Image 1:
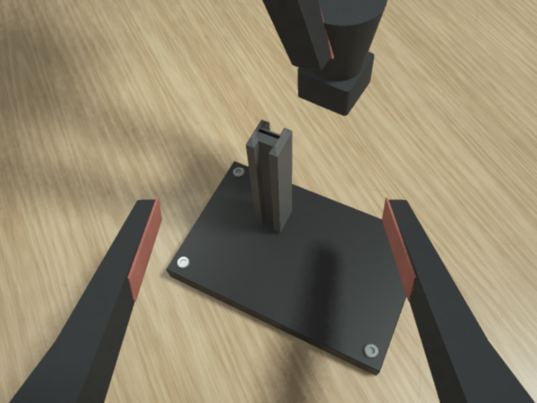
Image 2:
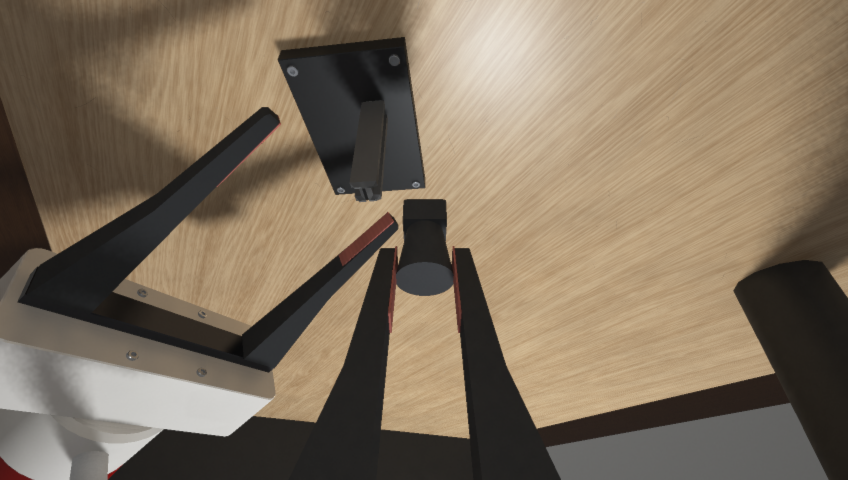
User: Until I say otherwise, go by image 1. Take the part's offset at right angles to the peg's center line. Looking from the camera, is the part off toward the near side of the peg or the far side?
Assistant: Far side
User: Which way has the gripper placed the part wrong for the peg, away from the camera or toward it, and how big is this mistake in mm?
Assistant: Away from the camera, 17.8 mm.
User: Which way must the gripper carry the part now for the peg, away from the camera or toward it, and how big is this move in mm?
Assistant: Toward the camera, 17.8 mm.
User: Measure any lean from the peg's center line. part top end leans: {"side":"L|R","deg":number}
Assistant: {"side":"L","deg":2}
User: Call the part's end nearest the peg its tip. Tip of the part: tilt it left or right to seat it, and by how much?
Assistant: Left by 2°
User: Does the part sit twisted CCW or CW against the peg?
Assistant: It sits twisted 6° CW.
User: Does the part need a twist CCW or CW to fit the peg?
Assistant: It needs a 6° twist CCW.
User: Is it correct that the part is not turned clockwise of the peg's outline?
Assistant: No
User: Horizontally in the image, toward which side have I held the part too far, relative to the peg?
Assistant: The right.
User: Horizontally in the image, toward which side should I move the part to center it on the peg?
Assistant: The left.
